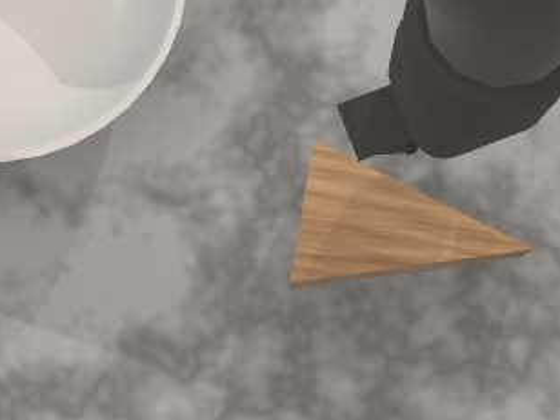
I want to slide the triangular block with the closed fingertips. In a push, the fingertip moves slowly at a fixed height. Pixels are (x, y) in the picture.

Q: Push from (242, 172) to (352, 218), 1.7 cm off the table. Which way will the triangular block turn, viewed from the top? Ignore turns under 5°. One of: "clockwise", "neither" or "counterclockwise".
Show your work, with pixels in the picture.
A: In the picture, it goes mostly right.
The center of mass is at (377, 228).
The push's line passes through the center of mass.
Pushing right, through the center of mass, slides it with almost no turn.
Answer: neither
